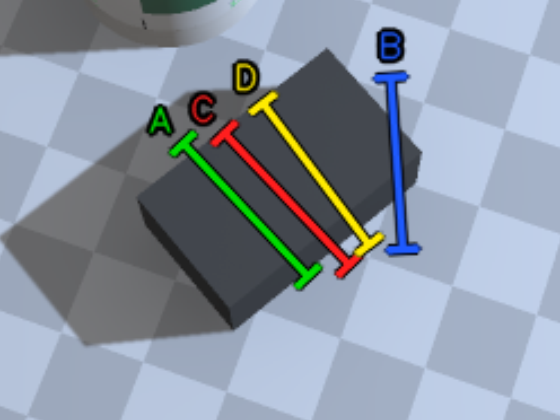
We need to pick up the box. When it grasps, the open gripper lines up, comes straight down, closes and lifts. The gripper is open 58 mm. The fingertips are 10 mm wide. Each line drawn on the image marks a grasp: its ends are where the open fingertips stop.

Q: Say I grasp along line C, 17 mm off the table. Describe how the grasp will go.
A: It's held firmly, and lifts cleanly.
